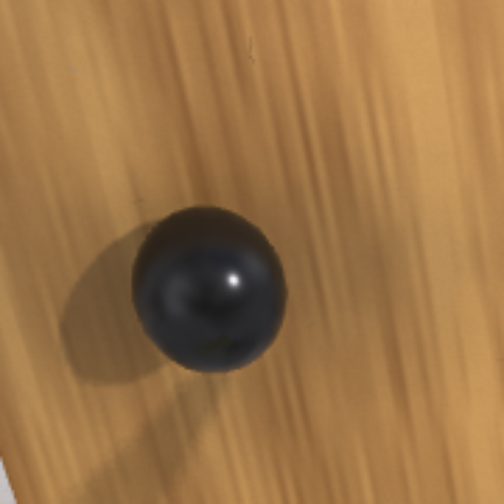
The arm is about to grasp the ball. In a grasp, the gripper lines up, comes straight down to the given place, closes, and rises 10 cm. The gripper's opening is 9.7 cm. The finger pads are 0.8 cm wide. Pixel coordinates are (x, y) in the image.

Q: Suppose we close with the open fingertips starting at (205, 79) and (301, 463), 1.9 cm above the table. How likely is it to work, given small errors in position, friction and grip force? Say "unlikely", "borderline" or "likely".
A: borderline
